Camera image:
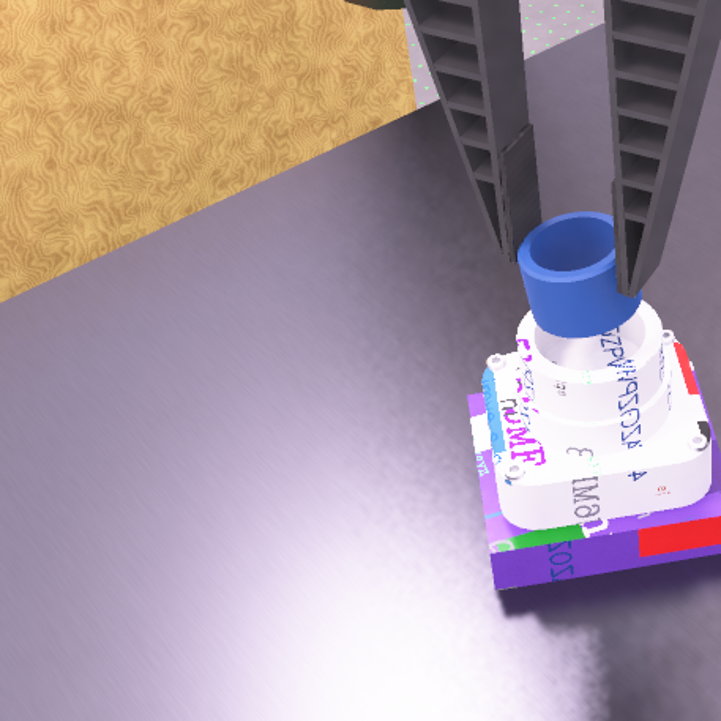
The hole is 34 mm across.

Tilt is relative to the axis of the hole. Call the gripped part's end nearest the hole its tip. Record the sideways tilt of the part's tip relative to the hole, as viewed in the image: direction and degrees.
Right, 7°
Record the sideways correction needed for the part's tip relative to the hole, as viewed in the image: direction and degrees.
Left, 7°
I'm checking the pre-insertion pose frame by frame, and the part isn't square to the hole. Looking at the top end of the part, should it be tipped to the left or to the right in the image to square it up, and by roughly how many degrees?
To the right, about 7°
